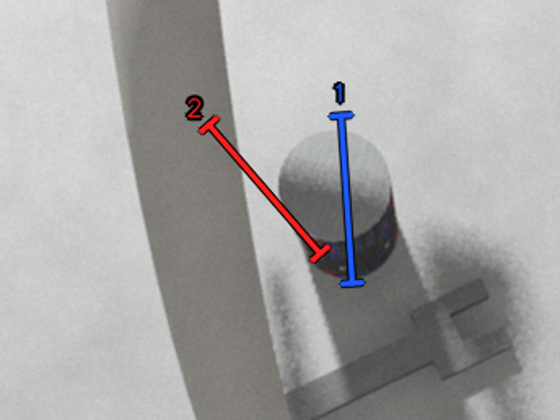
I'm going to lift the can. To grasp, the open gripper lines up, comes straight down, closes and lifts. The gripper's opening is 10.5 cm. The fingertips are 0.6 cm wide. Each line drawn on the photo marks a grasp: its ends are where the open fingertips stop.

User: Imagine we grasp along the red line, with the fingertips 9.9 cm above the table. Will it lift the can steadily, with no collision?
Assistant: No.
